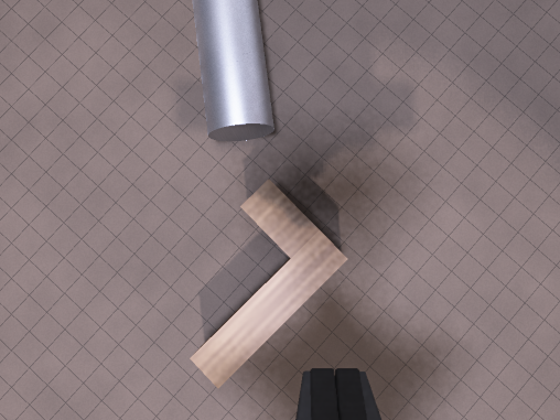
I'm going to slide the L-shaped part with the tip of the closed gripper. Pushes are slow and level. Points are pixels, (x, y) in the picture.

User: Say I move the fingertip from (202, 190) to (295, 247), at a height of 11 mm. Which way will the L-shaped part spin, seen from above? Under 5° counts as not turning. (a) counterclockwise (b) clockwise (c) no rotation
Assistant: b
